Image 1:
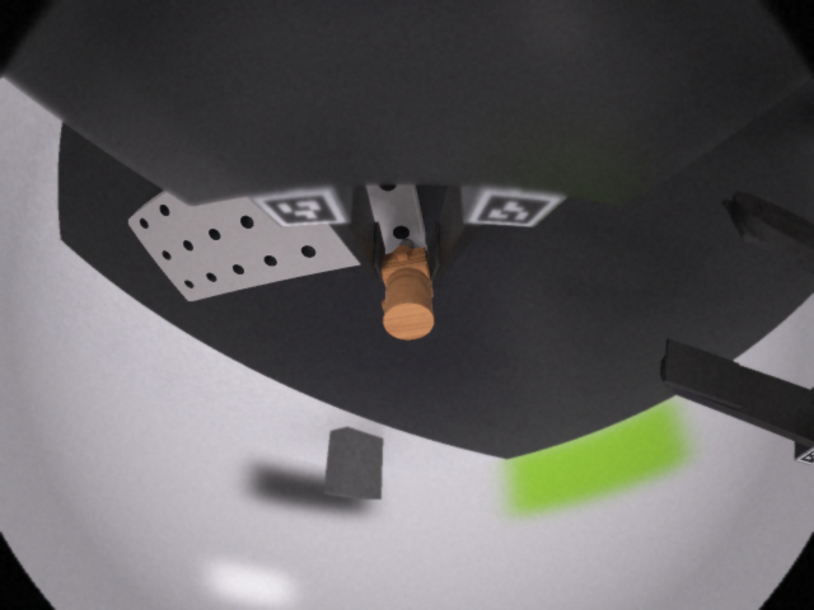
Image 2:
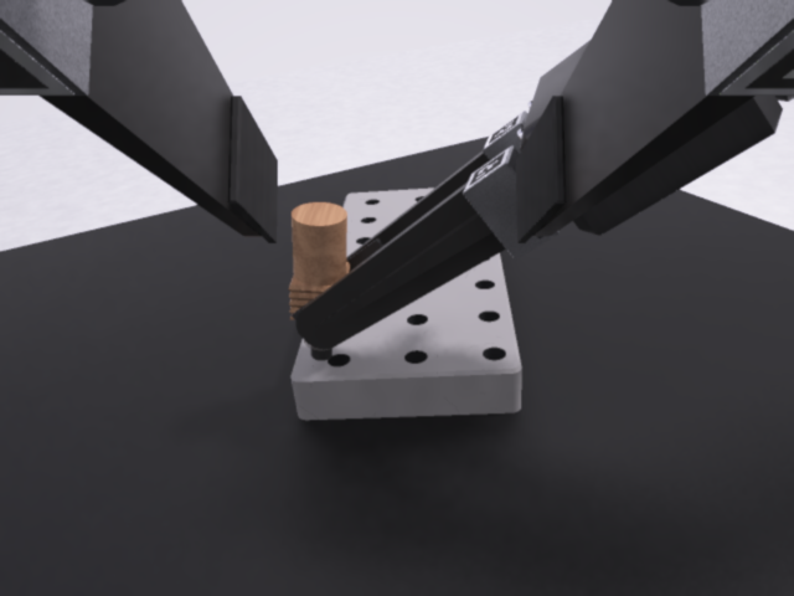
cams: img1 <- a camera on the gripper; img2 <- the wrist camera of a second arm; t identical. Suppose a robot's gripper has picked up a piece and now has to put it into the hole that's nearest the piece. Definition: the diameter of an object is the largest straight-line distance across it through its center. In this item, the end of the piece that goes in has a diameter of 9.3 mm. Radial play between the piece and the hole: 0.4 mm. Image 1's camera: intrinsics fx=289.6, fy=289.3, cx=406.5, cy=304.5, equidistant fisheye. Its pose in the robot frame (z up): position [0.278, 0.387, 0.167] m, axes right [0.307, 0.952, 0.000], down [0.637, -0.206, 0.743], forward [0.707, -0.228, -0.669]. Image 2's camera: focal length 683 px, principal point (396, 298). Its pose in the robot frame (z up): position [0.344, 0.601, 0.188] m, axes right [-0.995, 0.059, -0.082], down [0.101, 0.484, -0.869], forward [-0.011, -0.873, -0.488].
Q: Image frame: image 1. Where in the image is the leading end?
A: (407, 245)
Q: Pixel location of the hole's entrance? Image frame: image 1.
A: (401, 232)
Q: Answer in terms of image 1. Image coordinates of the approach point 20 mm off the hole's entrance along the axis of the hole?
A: (400, 253)
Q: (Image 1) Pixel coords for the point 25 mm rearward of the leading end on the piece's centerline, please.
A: (407, 268)
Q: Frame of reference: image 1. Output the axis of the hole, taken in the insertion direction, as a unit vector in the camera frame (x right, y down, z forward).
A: [0.00, -0.74, 0.67]
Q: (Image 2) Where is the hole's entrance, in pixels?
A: (339, 360)
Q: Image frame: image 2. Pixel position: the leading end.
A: (321, 354)
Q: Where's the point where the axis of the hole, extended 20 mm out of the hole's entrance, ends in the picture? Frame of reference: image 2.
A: (333, 320)
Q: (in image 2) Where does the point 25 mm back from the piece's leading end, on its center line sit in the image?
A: (320, 305)
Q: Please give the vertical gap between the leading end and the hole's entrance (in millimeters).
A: 4.7
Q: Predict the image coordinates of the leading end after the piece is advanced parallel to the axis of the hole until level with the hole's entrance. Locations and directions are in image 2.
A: (323, 363)
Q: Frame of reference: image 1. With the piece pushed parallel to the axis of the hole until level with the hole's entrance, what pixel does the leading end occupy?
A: (407, 241)
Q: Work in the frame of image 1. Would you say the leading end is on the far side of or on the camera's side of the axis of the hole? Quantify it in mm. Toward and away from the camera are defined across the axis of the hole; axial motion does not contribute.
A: 6.0 mm to the far side
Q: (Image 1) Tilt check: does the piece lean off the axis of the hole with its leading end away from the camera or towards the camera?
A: away
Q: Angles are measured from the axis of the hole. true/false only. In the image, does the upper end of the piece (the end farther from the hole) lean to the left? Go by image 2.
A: false
